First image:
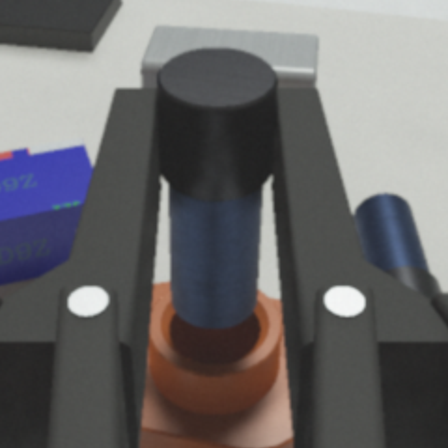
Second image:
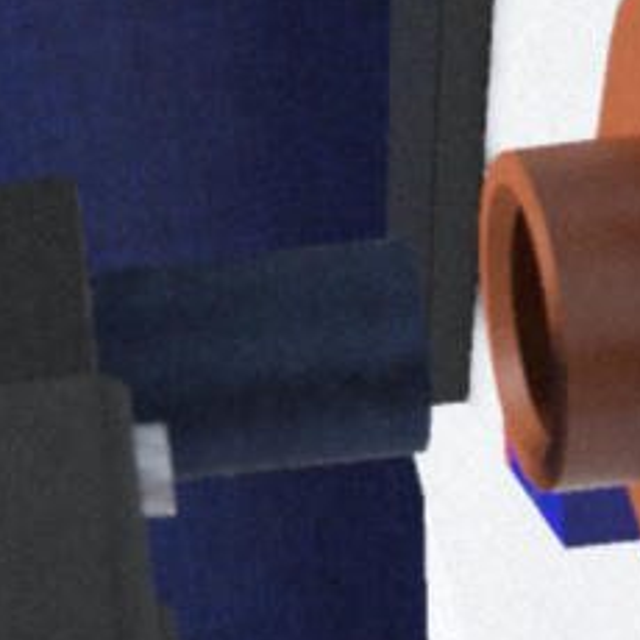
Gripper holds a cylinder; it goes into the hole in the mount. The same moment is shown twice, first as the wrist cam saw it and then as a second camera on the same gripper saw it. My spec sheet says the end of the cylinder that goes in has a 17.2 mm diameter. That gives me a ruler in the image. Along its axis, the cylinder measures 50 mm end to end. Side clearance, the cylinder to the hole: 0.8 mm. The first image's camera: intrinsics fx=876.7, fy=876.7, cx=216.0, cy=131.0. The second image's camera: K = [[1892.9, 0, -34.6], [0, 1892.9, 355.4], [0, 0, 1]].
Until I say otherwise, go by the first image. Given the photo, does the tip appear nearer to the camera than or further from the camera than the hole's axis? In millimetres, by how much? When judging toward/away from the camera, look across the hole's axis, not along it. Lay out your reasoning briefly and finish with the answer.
The first image: tip at (214, 296), hole at (214, 322)
The second image: tip at (410, 345), hole at (517, 322)
Let g be the gap along the axis, d the offset away from the first image's camera, and s the offset to the right in the first image
s ≈ -0.2 mm
In the first image it looks 5.1 mm out along the axis: 0.69 g + 0.73 d = 5.1
In the second image it looks 8.3 mm out along the axis: 0.98 g + 0.16 d - 0.12 s = 8.3
Solving: g = 8.6 mm, d = -1.2 mm
Answer: Nearer, 1.2 mm
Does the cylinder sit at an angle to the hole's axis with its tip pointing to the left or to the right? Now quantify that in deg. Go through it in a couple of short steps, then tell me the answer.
Tip at (214, 296)
50 mm back along its center line: (217, 76)
If it were straight, that would be at (214, 76)
The difference has a component of 2.6 px to the right
At about 6.09 px/mm, that's 2.6 / 6.09 = 0.4 mm
Its rear end leans asin(0.4 / 50) = 0° that way
Answer: 0°
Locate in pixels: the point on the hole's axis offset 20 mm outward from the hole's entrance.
(215, 248)
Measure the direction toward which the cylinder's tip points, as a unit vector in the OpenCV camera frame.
[-0.01, 0.83, 0.56]
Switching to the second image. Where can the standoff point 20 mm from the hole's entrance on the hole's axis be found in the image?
(263, 352)
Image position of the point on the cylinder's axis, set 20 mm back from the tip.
(157, 373)
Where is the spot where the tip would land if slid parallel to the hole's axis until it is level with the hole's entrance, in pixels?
(520, 332)
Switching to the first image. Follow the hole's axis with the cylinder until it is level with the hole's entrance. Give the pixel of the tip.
(214, 326)
